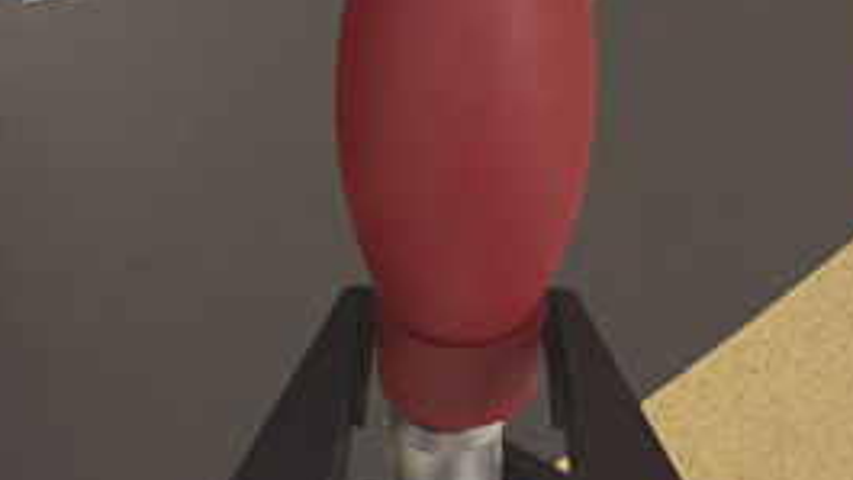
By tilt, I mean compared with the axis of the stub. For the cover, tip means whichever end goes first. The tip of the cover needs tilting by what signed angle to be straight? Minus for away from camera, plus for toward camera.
+3.5°
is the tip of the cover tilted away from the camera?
yes
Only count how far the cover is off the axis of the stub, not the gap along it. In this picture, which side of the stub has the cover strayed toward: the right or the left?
It has strayed toward the right.
